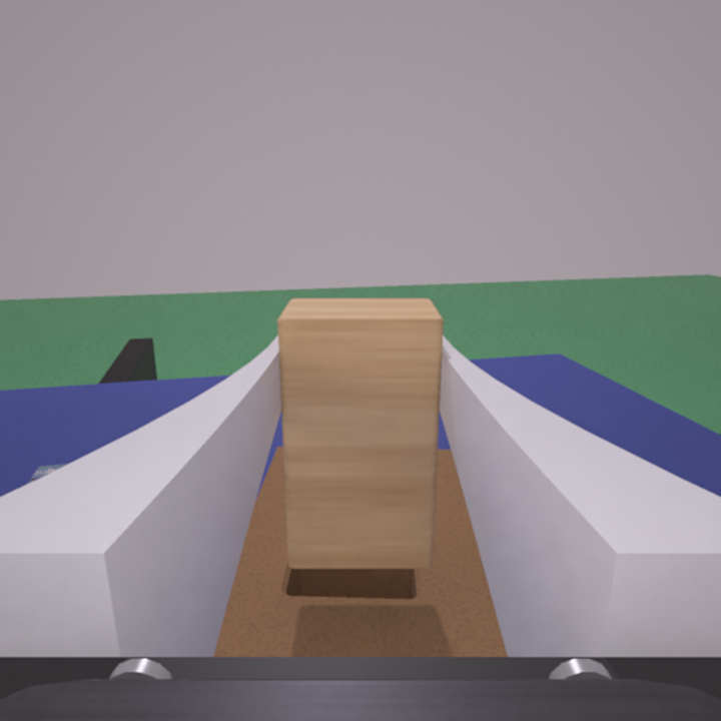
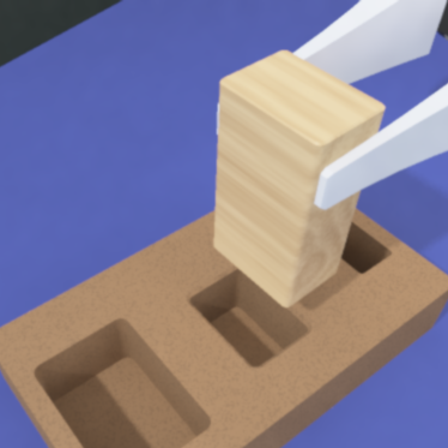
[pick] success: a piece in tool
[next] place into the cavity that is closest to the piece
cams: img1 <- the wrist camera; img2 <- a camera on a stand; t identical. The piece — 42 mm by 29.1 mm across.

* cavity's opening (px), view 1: [352, 564]
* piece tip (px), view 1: [360, 539]
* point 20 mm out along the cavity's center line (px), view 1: [352, 514]
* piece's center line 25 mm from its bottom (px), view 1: [360, 467]
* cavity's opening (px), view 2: [247, 312]
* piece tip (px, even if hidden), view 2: [273, 258]
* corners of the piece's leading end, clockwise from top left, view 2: [213, 246], [263, 215], [336, 271], [286, 308]
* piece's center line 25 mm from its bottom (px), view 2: [281, 212]
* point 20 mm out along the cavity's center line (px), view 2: [251, 281]
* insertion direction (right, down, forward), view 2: [0.00, 0.63, 0.78]
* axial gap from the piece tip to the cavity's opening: 20 mm
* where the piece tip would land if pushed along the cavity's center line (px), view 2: [268, 290]
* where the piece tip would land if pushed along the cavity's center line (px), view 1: [360, 593]

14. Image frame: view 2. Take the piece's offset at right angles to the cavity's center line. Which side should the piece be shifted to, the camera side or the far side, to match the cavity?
The camera side, 13 mm.

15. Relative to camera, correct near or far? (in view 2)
Near

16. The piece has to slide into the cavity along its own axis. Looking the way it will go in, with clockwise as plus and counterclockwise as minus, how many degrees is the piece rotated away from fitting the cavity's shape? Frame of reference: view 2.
-2°
